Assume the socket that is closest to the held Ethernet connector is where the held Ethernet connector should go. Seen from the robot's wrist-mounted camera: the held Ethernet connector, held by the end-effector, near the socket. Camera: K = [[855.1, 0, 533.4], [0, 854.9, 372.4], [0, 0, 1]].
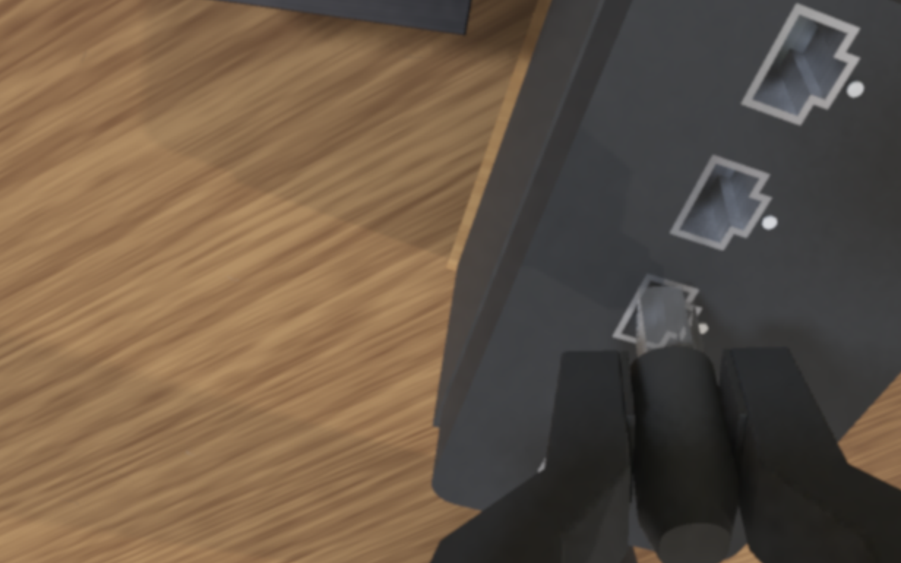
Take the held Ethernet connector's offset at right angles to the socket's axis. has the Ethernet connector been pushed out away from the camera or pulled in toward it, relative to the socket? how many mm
pulled in toward the camera, 3.5 mm
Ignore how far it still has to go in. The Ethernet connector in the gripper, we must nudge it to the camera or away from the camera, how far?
Away from the camera, 3.5 mm.
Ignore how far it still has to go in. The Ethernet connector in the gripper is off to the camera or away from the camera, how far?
To the camera, 3.5 mm.
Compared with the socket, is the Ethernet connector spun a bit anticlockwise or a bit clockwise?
anticlockwise
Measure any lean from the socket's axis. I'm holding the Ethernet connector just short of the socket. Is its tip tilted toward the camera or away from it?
Toward the camera.
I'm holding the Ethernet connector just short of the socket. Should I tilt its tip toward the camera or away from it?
Away from the camera.
